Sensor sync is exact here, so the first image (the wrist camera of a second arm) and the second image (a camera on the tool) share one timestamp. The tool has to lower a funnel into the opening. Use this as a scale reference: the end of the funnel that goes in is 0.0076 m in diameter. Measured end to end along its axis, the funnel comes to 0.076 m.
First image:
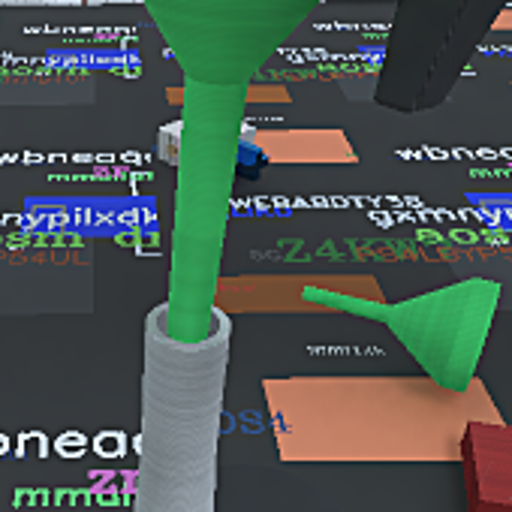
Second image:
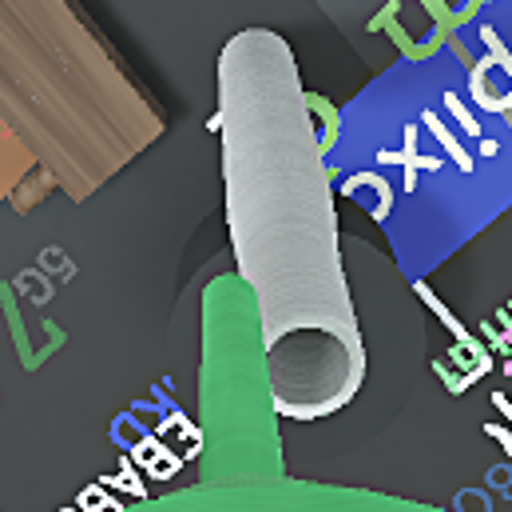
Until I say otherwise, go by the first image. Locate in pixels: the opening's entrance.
(188, 322)
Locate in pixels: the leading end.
(187, 331)
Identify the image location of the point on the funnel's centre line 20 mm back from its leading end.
(202, 206)
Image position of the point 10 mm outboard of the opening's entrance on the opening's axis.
(191, 273)
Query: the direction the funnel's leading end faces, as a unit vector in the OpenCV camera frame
[-0.03, 0.81, 0.59]
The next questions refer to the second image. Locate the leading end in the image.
(230, 300)
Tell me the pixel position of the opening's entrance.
(307, 367)
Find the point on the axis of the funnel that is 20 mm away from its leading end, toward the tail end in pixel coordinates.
(236, 399)
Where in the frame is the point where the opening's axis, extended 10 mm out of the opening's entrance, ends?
(313, 406)
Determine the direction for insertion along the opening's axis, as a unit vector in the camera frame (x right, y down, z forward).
[-0.04, -0.58, 0.81]
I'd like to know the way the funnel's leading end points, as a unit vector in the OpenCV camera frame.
[-0.05, -0.64, 0.77]
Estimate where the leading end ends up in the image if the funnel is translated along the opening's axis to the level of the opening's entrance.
(227, 262)
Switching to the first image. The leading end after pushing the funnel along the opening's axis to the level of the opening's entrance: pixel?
(183, 386)
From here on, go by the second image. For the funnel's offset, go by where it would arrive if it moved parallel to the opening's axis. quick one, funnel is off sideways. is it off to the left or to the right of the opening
to the left
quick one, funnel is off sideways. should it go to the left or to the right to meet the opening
to the right
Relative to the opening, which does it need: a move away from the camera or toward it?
away
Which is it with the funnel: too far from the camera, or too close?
Too close to the camera, 14.9 mm.
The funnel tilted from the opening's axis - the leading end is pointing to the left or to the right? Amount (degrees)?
0°
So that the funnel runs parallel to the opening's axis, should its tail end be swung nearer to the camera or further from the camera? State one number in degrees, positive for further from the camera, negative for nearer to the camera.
-4
